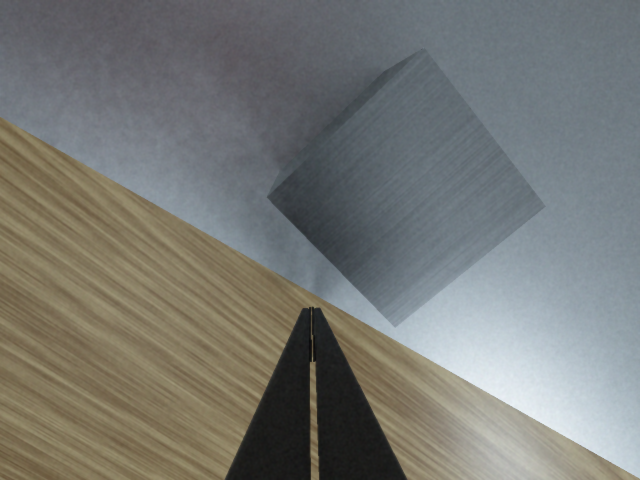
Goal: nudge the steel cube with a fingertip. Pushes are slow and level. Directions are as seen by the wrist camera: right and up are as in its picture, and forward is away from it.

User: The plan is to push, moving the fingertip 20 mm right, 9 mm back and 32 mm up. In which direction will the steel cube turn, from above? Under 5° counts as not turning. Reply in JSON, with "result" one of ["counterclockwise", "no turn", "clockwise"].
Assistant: {"result": "counterclockwise"}

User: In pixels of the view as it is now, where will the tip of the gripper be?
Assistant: (371, 224)
